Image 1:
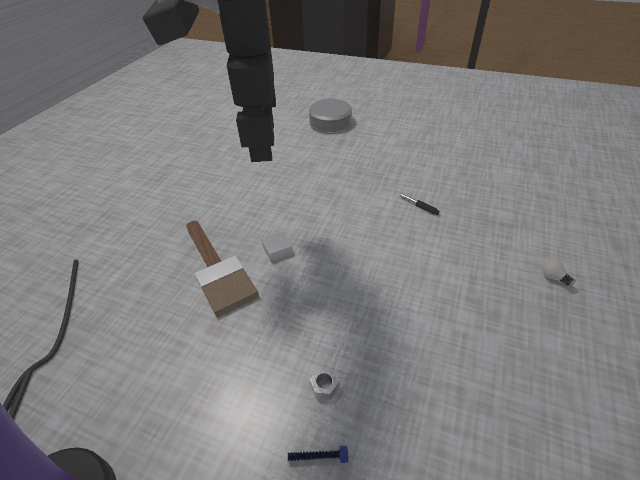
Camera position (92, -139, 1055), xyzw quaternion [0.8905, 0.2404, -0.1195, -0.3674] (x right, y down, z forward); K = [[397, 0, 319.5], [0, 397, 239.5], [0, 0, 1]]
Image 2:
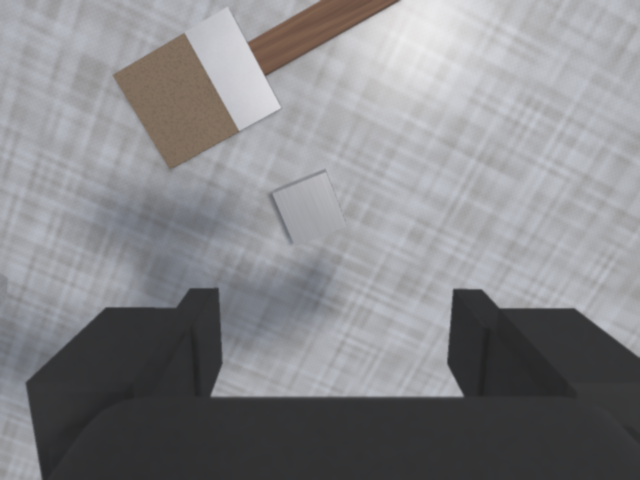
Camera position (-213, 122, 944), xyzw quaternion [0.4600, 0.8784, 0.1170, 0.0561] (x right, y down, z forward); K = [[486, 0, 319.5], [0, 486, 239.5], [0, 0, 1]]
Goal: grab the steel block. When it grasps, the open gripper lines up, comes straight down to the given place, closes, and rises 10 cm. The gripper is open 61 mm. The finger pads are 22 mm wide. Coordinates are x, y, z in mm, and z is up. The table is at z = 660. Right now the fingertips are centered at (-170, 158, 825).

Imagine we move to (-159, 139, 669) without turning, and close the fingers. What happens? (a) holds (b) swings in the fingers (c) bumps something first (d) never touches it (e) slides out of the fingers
c

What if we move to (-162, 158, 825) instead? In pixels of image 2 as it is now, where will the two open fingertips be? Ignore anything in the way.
(205, 348) and (431, 348)

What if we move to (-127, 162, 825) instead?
(155, 448) and (368, 448)

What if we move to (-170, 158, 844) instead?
(205, 362) and (471, 362)
